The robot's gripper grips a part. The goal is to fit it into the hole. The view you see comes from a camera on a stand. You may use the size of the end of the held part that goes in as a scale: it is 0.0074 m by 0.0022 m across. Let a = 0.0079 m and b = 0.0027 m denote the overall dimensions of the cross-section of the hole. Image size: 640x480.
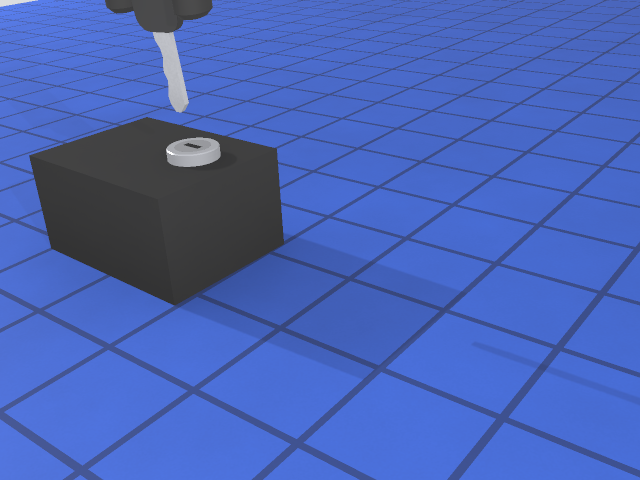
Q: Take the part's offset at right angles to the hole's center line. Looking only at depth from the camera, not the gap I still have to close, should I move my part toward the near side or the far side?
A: Toward the far side.
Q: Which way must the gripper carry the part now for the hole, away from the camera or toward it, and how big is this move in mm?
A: Away from the camera, 2.4 mm.
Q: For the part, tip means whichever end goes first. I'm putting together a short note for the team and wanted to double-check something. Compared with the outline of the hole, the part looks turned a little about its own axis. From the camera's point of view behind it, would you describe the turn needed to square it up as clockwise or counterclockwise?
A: Clockwise
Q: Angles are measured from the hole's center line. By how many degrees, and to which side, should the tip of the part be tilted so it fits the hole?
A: 5° to the left
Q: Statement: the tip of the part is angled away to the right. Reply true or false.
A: true
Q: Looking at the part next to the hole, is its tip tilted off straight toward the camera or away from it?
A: Its tip is tilted off away from the camera.
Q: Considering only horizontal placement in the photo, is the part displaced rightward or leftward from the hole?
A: It's displaced leftward.
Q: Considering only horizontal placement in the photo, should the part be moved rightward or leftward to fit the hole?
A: It should be moved rightward.
